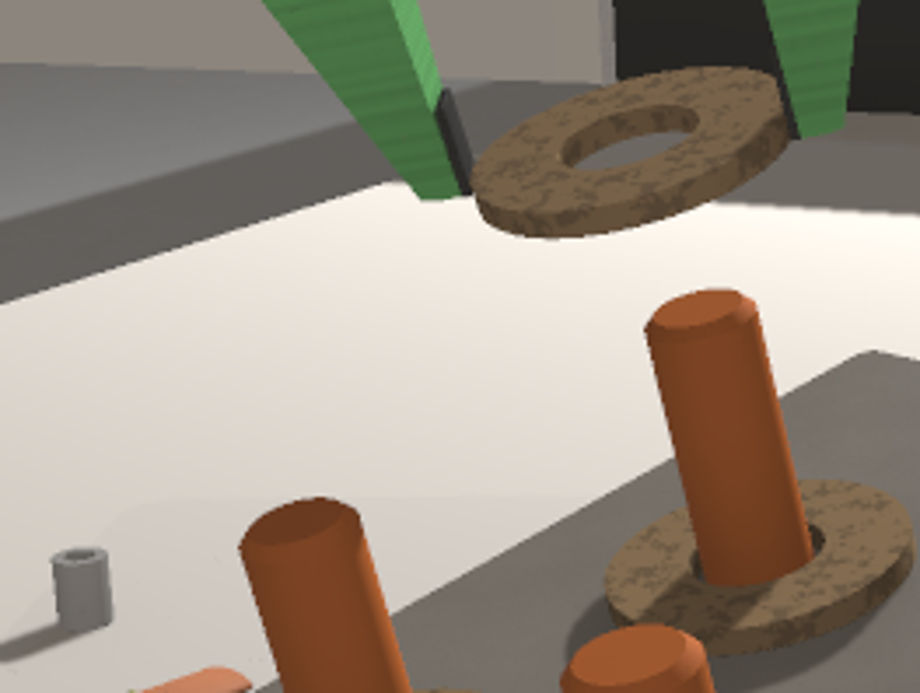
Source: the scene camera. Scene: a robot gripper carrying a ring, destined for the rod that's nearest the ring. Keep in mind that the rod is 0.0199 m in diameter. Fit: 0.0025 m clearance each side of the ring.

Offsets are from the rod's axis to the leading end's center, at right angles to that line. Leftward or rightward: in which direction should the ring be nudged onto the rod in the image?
Rightward
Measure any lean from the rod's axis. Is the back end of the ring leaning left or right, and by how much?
Left, 2°
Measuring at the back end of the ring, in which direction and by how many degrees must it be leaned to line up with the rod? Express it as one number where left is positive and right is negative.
-2°
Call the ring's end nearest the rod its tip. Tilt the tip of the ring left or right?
Left
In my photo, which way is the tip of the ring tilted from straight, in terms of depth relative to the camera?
Away from the camera
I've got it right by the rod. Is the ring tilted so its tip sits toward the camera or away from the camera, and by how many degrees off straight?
Tip away from the camera, 3°
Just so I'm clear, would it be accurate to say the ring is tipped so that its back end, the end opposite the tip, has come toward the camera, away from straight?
Yes
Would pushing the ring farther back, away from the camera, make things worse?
Yes
